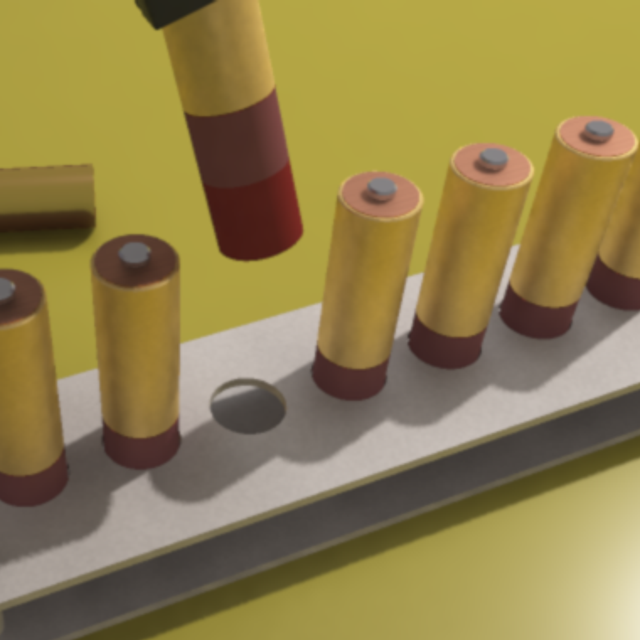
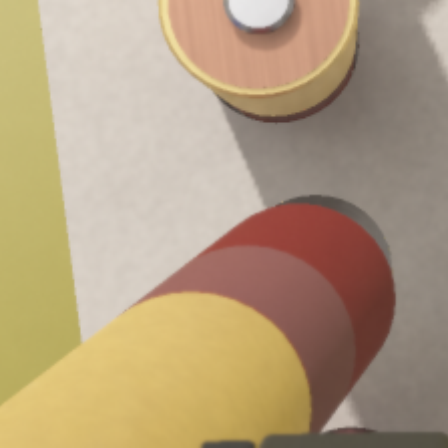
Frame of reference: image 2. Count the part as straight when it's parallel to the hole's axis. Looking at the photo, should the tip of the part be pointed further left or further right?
It should be pointed further left.

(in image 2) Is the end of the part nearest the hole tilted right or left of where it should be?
right

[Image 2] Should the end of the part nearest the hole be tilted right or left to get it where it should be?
left

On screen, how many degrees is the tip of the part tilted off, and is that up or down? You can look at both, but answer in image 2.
12°, up

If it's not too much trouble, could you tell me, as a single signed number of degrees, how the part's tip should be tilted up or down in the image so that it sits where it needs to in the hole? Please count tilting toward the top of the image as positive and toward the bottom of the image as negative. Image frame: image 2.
-12°

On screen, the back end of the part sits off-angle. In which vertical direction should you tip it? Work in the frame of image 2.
Up
